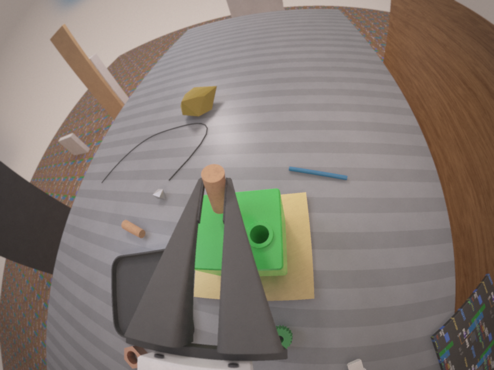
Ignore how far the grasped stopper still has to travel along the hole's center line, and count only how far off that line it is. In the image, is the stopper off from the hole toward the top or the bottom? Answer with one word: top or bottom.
top
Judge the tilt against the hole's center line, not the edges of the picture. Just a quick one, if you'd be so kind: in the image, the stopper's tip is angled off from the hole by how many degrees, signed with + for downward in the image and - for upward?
+7°
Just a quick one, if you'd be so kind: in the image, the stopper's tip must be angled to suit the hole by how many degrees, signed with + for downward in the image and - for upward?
-7°
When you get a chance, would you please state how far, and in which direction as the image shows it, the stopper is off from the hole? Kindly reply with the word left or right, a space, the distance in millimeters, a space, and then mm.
left 32.1 mm
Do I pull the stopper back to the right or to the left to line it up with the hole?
right
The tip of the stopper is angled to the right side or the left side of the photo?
It is angled to the left side.
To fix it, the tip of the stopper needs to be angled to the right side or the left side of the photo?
It needs to be angled to the right side.
